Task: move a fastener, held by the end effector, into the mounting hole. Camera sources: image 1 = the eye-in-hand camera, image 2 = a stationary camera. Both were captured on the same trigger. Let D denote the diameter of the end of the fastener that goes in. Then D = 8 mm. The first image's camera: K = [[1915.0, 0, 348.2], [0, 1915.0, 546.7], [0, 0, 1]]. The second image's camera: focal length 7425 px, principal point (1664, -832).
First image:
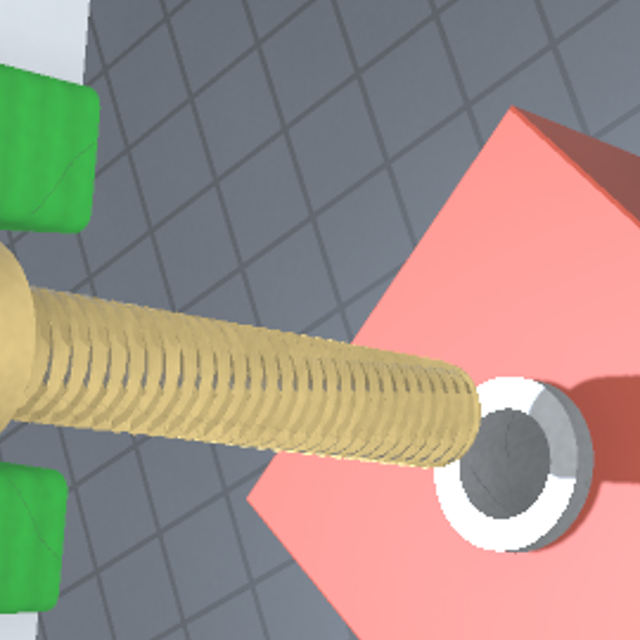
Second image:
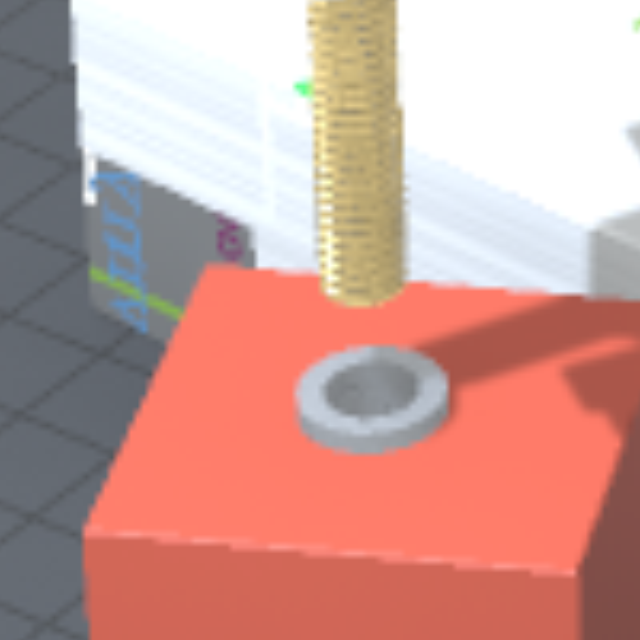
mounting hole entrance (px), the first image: (503, 463)
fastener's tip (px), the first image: (440, 415)
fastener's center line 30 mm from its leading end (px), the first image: (139, 370)
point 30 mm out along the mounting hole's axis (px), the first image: (235, 422)
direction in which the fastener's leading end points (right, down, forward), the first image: [0.65, 0.04, 0.76]
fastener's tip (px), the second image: (364, 283)
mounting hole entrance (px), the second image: (371, 389)
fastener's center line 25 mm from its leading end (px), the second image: (354, 50)
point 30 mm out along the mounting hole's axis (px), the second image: (358, 108)
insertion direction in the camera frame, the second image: [-0.04, 0.90, 0.44]
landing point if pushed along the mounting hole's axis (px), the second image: (368, 371)
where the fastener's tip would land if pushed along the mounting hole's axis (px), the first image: (516, 429)
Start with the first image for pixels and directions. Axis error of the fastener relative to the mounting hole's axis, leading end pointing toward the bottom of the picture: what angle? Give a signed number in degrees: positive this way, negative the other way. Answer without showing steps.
-1.1
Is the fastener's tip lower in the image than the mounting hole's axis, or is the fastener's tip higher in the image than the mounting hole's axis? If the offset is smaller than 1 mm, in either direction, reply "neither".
higher
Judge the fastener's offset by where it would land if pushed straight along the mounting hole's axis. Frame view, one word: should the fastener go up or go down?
down
